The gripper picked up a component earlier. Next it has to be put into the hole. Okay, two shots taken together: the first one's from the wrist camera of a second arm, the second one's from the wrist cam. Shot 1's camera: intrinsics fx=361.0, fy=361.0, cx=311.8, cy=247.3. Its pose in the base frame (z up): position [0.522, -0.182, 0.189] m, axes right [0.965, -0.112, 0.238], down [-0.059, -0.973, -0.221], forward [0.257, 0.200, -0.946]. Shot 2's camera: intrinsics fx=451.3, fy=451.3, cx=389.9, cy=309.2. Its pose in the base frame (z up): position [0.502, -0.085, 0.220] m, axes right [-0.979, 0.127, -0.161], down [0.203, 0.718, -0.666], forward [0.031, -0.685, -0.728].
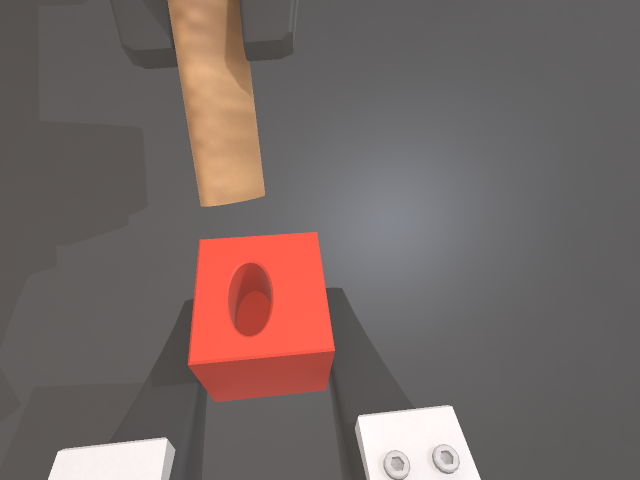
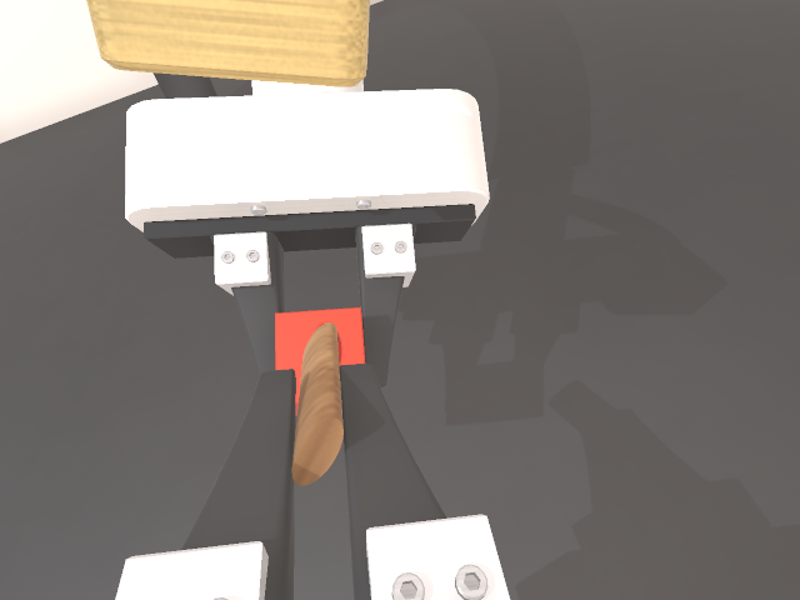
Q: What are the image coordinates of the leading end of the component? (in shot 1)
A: (235, 199)

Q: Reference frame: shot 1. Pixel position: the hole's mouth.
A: (249, 295)

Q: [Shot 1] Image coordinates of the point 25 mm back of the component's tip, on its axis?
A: (212, 32)

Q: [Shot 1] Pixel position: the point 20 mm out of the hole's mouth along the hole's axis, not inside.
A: (236, 236)

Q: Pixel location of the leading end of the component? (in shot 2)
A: (319, 347)

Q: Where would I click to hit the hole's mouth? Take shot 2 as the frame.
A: (327, 348)

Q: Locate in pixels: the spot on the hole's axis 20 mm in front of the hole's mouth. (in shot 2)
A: (320, 330)

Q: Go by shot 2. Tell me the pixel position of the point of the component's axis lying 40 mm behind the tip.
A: (317, 444)

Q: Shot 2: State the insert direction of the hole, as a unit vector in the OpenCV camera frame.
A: [-0.04, 0.33, 0.94]

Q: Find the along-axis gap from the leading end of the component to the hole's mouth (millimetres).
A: 22.8 mm

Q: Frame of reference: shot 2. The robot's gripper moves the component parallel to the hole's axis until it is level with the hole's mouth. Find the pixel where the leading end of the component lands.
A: (327, 366)

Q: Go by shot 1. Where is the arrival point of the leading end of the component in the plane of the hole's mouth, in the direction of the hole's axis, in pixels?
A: (250, 273)

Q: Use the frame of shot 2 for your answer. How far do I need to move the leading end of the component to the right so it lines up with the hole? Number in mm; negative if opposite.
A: -0.3

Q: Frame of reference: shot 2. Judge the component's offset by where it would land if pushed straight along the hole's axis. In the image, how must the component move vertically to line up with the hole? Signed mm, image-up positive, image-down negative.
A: +5.5 mm

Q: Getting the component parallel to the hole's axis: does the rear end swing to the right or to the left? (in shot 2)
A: left

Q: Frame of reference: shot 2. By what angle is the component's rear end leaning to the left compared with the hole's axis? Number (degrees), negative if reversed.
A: -6

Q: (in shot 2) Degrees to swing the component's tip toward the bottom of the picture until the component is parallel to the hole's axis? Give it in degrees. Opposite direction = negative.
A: 40

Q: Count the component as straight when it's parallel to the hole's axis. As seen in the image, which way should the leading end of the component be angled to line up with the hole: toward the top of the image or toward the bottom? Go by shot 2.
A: bottom

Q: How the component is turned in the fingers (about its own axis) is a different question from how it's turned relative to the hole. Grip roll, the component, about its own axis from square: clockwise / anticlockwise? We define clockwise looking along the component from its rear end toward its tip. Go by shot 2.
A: clockwise

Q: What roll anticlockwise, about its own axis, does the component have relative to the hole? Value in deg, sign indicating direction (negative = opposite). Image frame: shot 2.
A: -29
